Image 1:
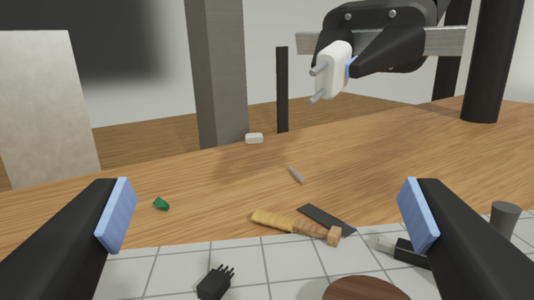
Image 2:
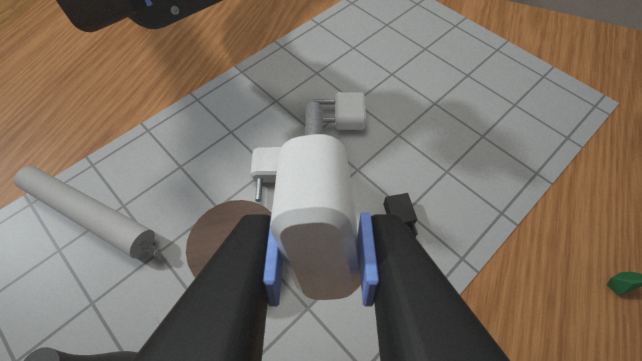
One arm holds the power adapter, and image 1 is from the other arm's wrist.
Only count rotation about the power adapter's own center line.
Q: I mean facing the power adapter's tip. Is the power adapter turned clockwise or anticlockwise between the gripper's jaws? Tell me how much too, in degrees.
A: clockwise, 10°
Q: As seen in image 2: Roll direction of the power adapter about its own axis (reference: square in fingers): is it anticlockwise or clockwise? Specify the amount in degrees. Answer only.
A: anticlockwise, 10°
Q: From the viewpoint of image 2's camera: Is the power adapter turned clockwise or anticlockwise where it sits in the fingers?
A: anticlockwise
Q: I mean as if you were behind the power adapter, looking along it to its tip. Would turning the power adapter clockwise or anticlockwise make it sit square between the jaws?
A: clockwise
